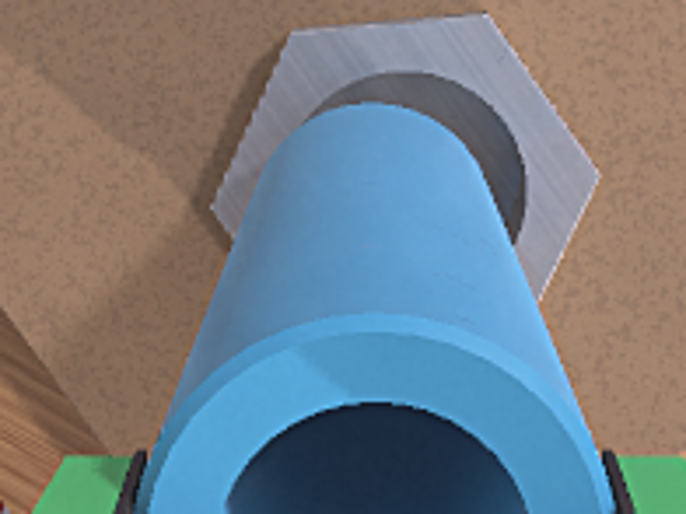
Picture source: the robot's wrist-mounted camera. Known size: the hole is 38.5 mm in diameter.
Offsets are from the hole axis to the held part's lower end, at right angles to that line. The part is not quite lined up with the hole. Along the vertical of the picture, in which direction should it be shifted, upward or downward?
Upward

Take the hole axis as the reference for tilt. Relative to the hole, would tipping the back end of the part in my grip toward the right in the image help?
No

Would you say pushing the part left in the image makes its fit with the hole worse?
Yes

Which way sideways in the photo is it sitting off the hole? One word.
left

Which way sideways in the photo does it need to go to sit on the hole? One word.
right
